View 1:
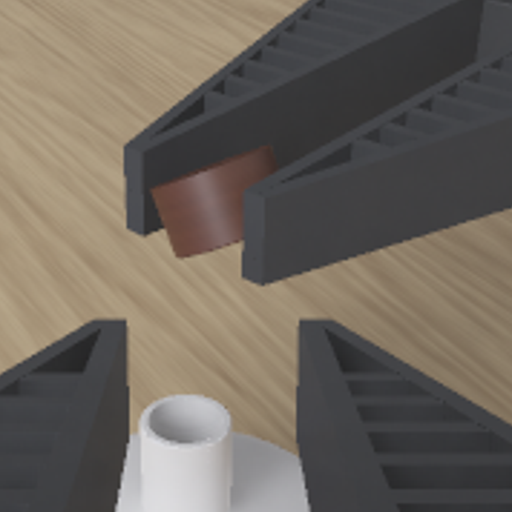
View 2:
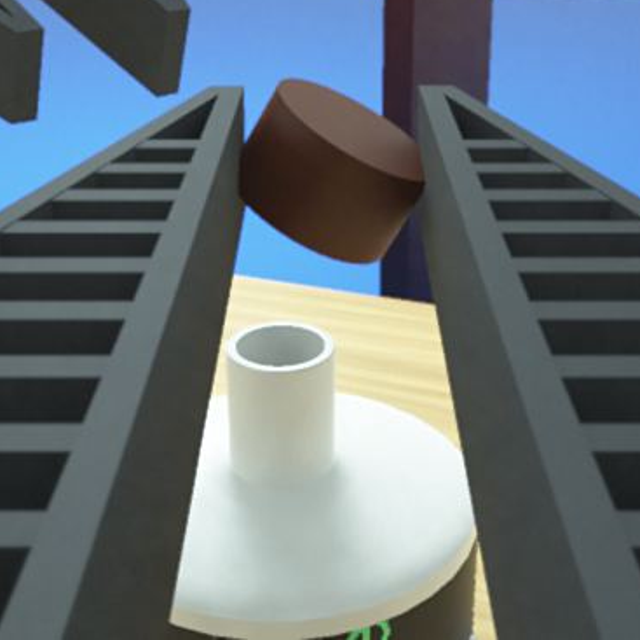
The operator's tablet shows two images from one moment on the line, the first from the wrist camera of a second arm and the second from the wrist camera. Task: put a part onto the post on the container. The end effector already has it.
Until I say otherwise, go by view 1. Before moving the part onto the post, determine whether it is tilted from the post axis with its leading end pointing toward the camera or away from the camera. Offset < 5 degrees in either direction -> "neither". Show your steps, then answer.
If it were straight, the part would be seen about 63° from end-on
It's seen about 84° from end-on
Its tail end leans 84 - 63 = 21° away from the camera, so its leading end points toward the camera
=> toward

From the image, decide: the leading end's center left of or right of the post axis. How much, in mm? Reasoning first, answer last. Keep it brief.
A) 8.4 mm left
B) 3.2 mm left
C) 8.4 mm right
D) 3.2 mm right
Leading end at (234, 236), post at (186, 420)
Gap along the axis ≈ 28.0 mm
Pushed straight on, it lands at (232, 368)
Its miss has a component of 45.9 px right
Scale that way ≈ 5.44 px/mm
Offset = 45.9 / 5.44 = 8.4 mm
=> C

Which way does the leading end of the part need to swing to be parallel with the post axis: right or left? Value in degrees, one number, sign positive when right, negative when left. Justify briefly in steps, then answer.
Leading end at (234, 236)
10 mm back along its center line: (215, 182)
If it were straight, that would be at (236, 184)
The difference has a component of 20.0 px left
At about 5.81 px/mm, that's 20.0 / 5.81 = 3.4 mm
Its tail end leans asin(3.4 / 10) = 20° that way, so its leading end points right
=> -20

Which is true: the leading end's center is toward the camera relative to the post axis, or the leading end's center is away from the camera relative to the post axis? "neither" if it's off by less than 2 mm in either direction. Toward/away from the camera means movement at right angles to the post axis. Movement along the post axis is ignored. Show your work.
View 1: leading end at (234, 236), post at (186, 420)
View 2: leading end at (306, 211), post at (280, 345)
Let g be the gap along the axis, d the offset away from view 1's camera, and s the offset to the right in view 1
s ≈ 8.4 mm
In view 1 it looks 32.3 mm out along the axis: 0.8 g + 0.6 d - 0.02 s = 32.3
In view 2 it looks 16.5 mm out along the axis: 0.89 g - 0.36 d - 0.28 s = 16.5
Solving: g = 28.0 mm, d = 16.8 mm
=> away
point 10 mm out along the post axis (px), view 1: (185, 373)
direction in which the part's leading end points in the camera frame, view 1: [0.34, 0.91, 0.22]
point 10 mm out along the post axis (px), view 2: (279, 283)
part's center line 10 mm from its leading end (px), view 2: (345, 146)
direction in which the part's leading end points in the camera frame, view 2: [-0.49, 0.81, 0.31]
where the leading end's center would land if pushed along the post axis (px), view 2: (308, 408)

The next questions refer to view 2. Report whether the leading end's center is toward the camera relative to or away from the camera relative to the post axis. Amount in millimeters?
toward, 18.4 mm

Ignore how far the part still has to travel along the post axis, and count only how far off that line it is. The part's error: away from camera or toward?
Toward the camera.
